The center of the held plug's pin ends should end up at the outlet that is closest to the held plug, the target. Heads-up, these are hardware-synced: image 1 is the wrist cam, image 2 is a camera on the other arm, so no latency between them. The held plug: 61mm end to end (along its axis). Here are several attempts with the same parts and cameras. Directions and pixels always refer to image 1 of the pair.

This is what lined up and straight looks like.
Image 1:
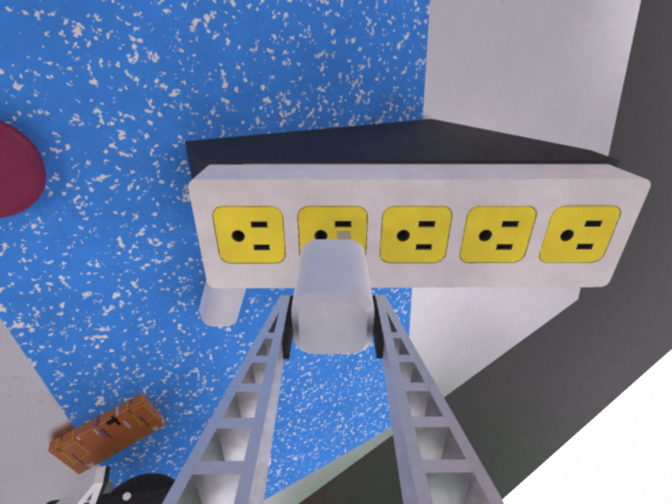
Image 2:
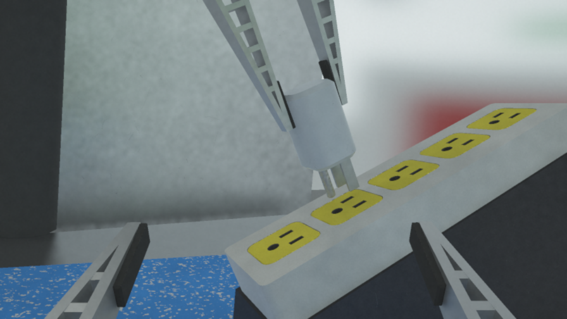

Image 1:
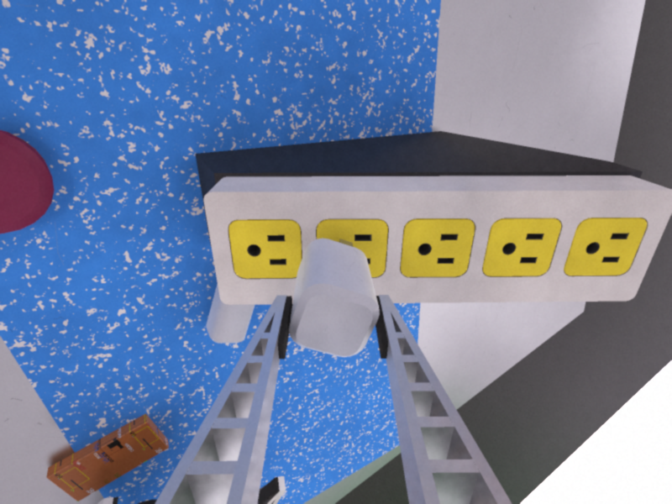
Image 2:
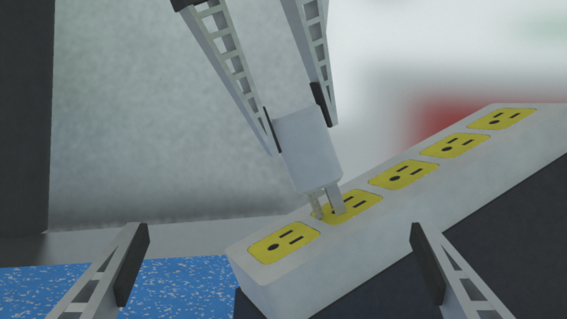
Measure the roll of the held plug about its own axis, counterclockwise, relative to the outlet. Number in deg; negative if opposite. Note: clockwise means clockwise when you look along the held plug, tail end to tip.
-20
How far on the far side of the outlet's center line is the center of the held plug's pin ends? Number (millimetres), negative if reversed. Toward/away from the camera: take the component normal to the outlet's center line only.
-0.9
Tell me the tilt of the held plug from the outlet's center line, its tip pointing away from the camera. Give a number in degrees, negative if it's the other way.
2
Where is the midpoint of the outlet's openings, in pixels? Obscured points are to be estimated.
[351, 249]

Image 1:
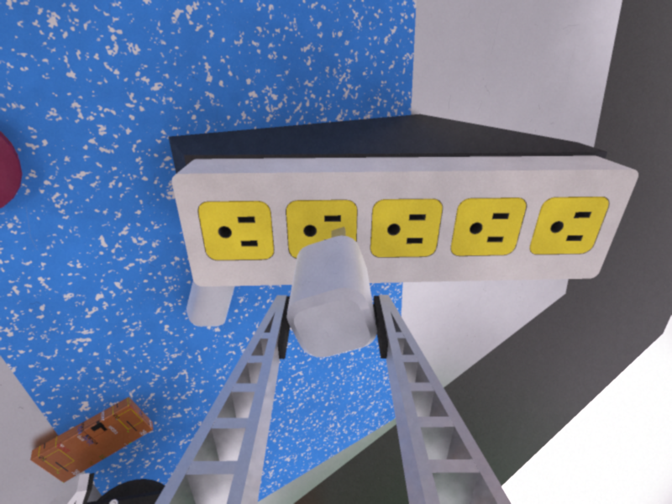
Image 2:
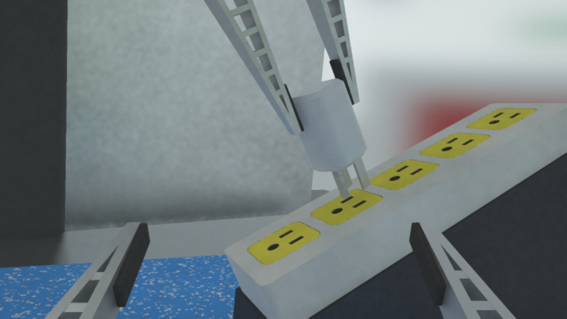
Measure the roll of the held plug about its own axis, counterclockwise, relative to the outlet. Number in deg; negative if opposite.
19
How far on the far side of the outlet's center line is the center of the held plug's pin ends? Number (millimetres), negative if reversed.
3.9
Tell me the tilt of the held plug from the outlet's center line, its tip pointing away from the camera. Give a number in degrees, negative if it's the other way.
0
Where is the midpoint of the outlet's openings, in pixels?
[322, 230]
